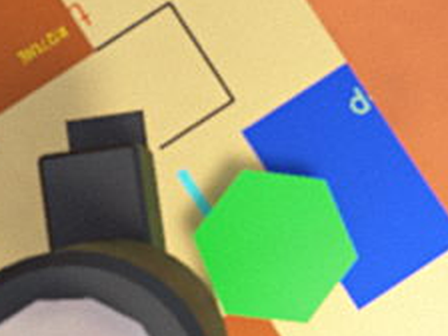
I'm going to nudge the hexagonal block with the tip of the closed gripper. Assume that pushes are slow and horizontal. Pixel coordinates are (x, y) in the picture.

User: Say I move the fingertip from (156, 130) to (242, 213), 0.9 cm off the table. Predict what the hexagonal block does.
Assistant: It slides along with almost no turn.
